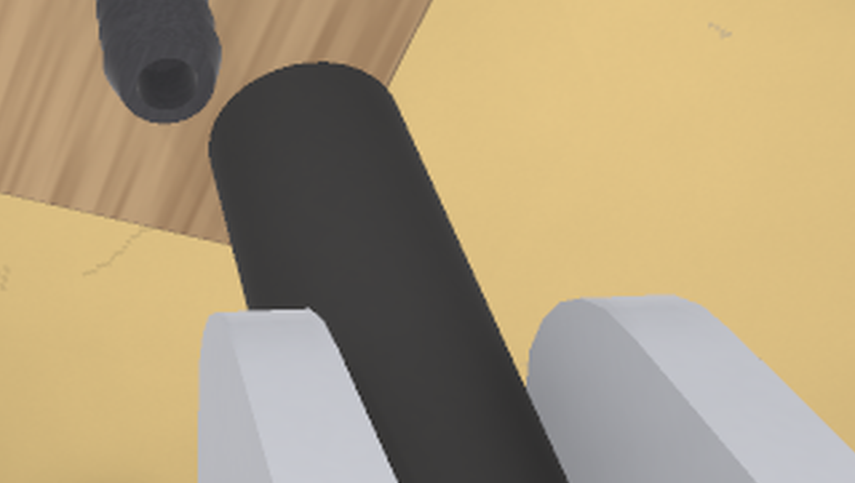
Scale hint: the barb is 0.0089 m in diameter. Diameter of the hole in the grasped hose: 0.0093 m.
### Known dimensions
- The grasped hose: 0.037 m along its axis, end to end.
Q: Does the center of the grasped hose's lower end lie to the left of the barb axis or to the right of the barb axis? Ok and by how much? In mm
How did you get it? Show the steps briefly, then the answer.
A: Leading end at (303, 136), barb at (167, 84)
Gap along the axis ≈ 3.1 mm
Pushed straight on, it lands at (295, 110)
Its miss has a component of 116.5 px to the right
Scale that way ≈ 13.86 px/mm
Offset = 116.5 / 13.86 = 8.4 mm
=> 8.4 mm right
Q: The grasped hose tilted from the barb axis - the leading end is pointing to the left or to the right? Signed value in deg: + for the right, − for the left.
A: -1
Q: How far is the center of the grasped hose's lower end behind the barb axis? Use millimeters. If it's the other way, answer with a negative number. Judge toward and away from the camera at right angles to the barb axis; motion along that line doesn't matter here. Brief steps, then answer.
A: Leading end at (303, 136), barb at (167, 84)
Gap along the axis ≈ 3.1 mm
Pushed straight on, it lands at (295, 110)
Its miss has a component of 56.9 px away from the viewer
Scale that way ≈ 11.3 px/mm
Offset = 56.9 / 11.3 = 5.0 mm
=> 5.0
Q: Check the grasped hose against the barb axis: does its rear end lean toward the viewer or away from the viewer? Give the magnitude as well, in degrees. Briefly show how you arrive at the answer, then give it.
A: If it were straight, the grasped hose would be seen about 38° from end-on
It's seen about 43° from end-on
Its rear end leans 43 - 38 = 5° away from the viewer, so its leading end points toward the viewer
=> 5 deg away
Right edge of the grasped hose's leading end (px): (398, 112)
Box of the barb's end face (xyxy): [119, 43, 215, 123]
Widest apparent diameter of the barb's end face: 96 px
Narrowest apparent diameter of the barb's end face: 79 px
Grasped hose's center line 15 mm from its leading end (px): (359, 296)
